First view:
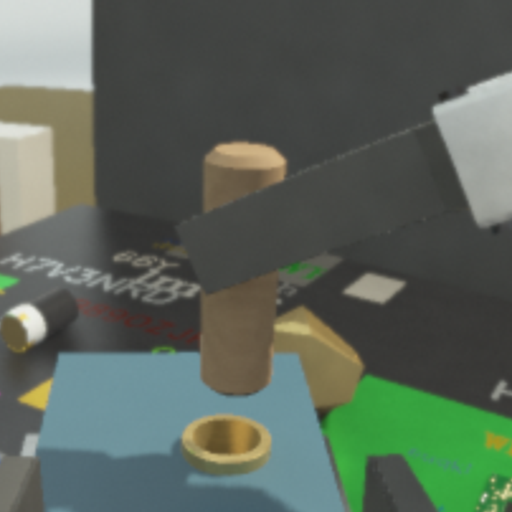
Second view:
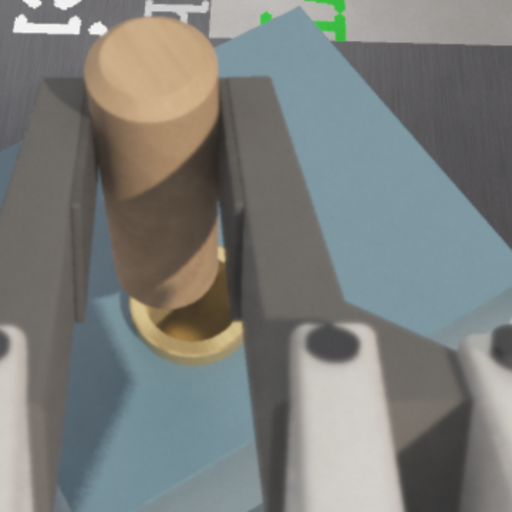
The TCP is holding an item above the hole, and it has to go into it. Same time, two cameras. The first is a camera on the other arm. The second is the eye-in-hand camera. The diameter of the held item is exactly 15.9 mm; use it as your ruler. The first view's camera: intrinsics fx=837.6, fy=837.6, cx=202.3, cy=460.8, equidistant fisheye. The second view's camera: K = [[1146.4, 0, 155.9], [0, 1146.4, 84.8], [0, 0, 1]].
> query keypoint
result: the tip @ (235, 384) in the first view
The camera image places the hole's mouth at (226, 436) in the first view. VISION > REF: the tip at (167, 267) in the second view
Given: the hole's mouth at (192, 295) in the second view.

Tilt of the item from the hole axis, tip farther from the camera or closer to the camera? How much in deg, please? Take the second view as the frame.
0°
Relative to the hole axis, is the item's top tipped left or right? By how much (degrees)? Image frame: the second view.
0°
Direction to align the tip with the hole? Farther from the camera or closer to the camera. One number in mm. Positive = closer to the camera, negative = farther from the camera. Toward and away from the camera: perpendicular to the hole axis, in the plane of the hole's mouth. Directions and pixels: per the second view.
-3.2
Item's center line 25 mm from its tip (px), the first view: (240, 279)
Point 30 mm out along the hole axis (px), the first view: (231, 321)
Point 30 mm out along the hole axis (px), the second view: (188, 204)
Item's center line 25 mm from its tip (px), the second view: (160, 182)
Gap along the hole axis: 16.8 mm
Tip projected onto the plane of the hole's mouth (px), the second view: (170, 314)
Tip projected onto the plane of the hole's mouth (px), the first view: (232, 447)
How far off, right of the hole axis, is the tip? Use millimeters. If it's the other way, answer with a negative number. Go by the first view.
1.5
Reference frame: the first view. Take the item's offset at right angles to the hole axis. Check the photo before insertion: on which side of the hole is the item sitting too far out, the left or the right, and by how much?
The right, 1.5 mm
